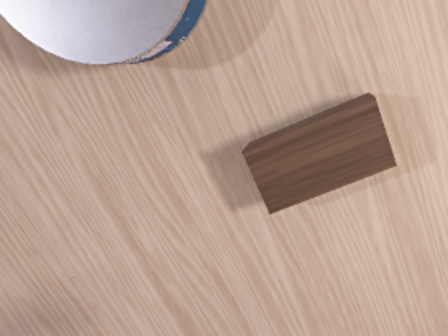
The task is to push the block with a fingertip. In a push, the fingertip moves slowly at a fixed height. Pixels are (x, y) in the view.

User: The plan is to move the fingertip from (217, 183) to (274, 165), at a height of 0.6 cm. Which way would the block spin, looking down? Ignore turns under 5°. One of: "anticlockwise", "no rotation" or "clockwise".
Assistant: no rotation
